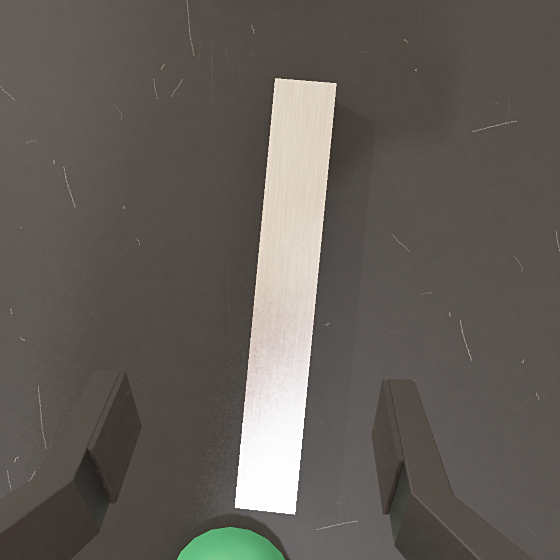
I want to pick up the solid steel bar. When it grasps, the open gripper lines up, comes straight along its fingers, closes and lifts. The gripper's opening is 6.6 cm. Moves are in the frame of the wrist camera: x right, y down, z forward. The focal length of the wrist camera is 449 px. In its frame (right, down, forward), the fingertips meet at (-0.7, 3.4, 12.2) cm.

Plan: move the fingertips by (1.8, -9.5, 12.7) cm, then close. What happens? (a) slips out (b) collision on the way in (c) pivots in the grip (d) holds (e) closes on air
c

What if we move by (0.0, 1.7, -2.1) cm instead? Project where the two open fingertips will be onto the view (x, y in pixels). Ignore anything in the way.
(105, 497) and (396, 508)

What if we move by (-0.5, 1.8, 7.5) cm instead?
(179, 395) and (328, 400)

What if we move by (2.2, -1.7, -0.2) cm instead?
(215, 340) and (461, 347)

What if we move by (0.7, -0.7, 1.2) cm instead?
(172, 366) and (392, 373)

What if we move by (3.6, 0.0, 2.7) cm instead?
(268, 378) and (467, 384)

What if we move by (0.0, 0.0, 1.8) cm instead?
(152, 385) and (363, 391)

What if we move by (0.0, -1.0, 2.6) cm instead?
(159, 349) and (359, 355)
